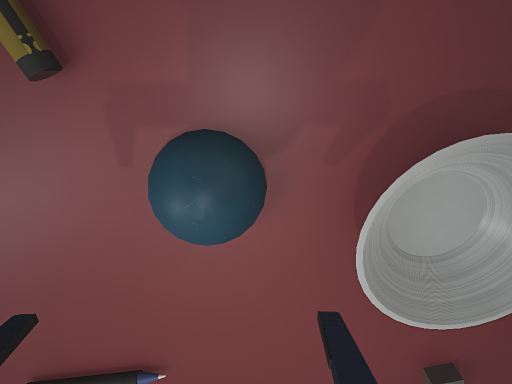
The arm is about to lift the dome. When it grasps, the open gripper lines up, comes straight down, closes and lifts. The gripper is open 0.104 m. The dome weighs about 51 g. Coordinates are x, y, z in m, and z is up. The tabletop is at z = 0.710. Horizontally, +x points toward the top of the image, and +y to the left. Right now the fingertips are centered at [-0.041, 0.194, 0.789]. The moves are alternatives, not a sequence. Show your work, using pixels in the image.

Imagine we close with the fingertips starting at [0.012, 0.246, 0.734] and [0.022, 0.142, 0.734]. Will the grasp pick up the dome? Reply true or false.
Open fingertips: [85, 140] and [305, 118]
Their height above the table: 0.024 m
Way in: clear.
Between the pads: nothing. They close 0.012 m to the side of it.
Answer: false

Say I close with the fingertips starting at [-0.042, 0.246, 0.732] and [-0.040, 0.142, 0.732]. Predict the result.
Open fingertips: [109, 235] and [297, 232]
Their height above the table: 0.022 m
Way in: clear.
The fingers overlap it by 0.008 m from their tips.
They meet a corner or a slope.
That's too steep for friction to hold.
Answer: It slips out of the fingers as they lift.
